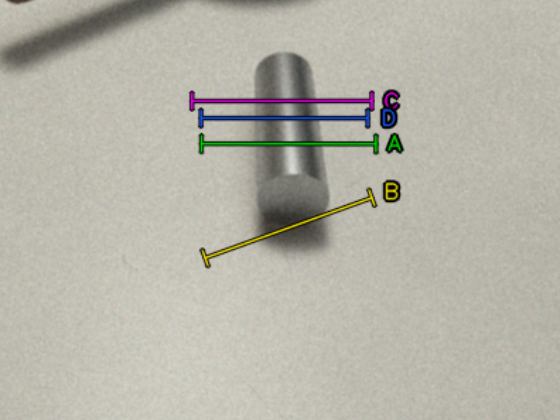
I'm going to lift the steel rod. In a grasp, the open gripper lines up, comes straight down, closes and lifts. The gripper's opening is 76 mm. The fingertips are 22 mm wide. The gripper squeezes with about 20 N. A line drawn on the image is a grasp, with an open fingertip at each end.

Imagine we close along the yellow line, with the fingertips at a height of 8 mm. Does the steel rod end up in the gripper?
No.
